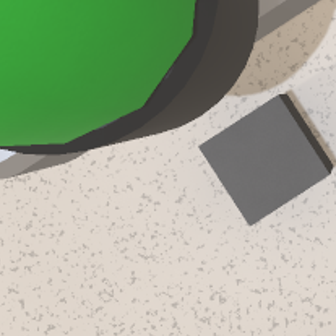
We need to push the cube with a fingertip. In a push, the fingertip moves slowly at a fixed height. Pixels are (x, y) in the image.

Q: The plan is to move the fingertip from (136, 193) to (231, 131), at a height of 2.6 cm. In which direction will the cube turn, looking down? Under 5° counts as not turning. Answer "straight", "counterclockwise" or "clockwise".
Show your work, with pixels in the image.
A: In the image, it goes mostly right.
The center of mass is at (269, 156).
The push's line passes above the center of mass.
Pushing right, above the center of mass, turns it clockwise.
Answer: clockwise
